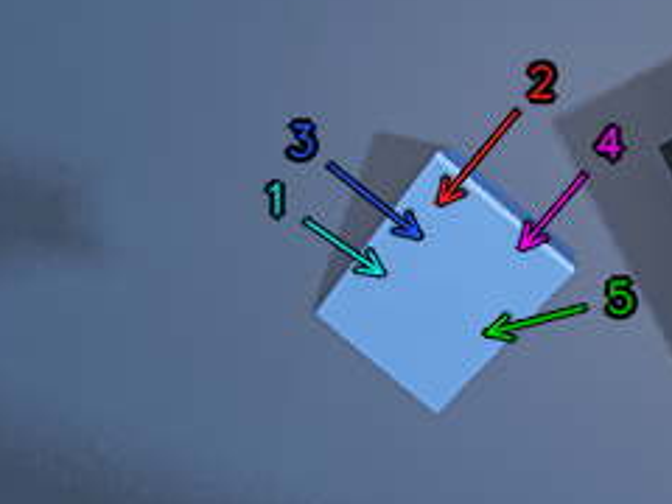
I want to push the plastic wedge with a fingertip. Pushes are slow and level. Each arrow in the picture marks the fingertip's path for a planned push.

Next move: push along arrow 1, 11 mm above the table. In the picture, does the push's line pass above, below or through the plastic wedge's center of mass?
Below it

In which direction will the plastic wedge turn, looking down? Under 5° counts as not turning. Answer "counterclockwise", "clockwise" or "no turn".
counterclockwise
